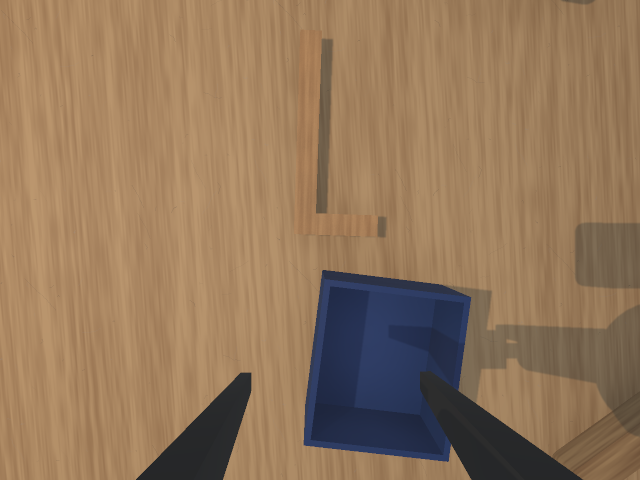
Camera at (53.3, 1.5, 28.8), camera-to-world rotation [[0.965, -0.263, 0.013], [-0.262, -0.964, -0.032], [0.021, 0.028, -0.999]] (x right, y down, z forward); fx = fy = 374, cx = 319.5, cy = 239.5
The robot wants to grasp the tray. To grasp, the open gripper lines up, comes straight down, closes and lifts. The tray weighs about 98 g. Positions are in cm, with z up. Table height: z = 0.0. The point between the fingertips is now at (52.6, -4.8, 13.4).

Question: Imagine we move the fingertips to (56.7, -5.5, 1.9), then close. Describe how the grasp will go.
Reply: A finger hits the tray on the way in.

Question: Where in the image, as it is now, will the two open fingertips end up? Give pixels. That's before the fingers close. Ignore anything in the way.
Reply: (334, 311) and (430, 311)

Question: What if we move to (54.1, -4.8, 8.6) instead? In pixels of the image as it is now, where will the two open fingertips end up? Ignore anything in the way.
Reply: (292, 338) and (420, 337)

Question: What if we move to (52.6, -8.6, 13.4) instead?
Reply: (276, 469) and (443, 467)

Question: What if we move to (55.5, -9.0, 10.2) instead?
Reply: (339, 418) and (476, 417)

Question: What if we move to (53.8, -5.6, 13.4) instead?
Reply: (283, 393) and (451, 392)
